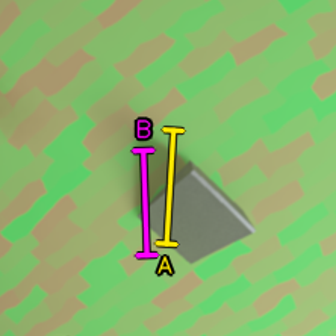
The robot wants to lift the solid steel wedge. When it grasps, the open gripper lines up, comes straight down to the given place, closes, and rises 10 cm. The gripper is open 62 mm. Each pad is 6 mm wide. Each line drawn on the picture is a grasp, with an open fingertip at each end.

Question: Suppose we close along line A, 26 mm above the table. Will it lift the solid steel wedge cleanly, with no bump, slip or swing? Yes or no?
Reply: No
